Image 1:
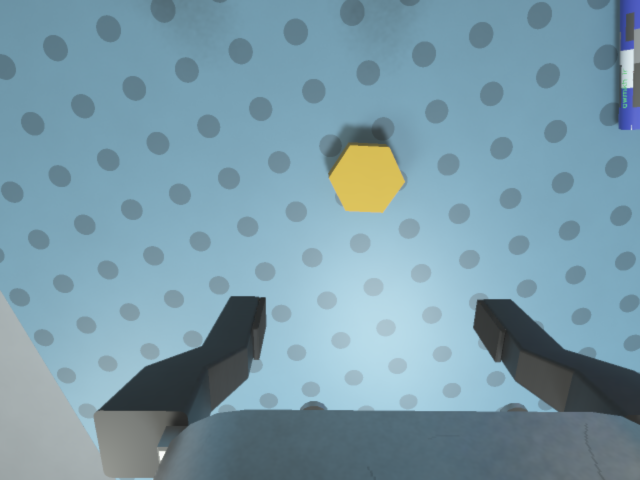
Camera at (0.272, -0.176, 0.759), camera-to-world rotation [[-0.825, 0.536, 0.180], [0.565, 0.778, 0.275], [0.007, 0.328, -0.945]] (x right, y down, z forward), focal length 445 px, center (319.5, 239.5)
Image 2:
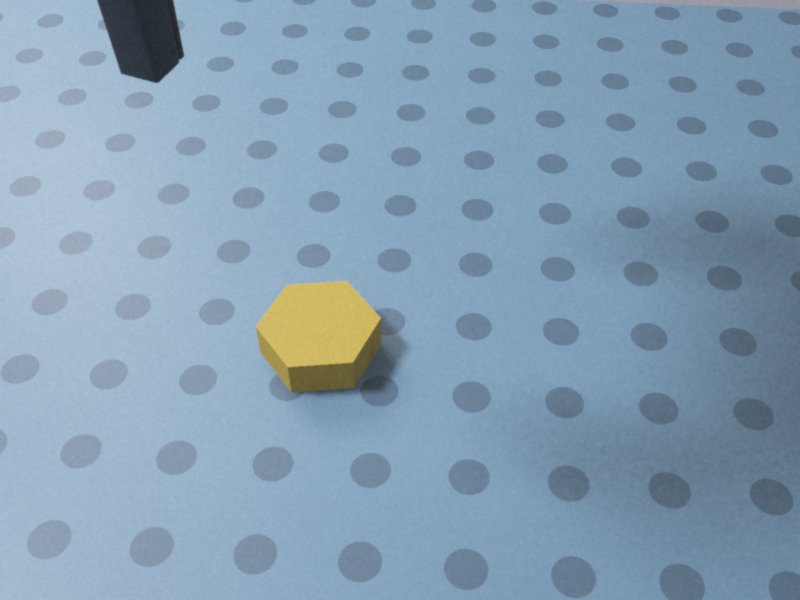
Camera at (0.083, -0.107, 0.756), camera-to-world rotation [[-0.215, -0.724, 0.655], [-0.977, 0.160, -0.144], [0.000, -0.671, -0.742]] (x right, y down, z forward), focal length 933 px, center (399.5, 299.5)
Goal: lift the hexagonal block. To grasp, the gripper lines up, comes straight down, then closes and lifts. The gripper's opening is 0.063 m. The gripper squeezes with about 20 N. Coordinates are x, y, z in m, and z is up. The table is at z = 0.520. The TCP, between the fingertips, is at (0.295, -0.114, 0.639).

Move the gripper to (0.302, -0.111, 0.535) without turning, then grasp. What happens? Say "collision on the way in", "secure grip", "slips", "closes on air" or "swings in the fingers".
closes on air

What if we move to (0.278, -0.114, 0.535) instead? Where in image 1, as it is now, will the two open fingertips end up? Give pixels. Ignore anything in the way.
(314, 196) and (436, 198)

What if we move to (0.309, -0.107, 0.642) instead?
(241, 351) and (446, 353)

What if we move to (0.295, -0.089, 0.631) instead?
(313, 353) and (500, 354)

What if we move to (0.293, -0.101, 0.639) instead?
(297, 336) and (500, 338)

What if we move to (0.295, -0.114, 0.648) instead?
(263, 325) and (484, 327)

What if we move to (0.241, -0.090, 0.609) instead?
(437, 241) and (612, 243)

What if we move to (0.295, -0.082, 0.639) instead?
(325, 384) and (521, 386)
